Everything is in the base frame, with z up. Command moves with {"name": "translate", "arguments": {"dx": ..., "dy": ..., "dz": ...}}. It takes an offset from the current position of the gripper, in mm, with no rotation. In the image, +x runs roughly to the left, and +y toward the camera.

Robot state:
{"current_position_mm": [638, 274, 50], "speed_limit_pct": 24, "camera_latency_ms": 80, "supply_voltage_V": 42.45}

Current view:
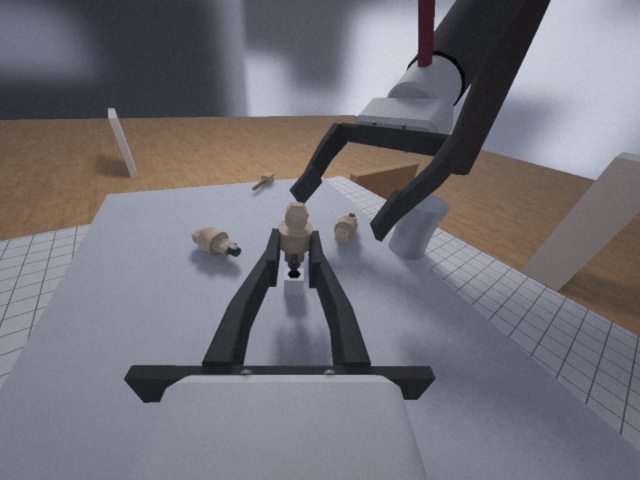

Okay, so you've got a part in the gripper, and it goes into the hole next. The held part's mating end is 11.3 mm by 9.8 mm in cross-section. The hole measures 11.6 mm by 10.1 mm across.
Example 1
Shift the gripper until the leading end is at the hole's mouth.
{"name": "translate", "arguments": {"dx": -1, "dy": -1, "dz": -10}}
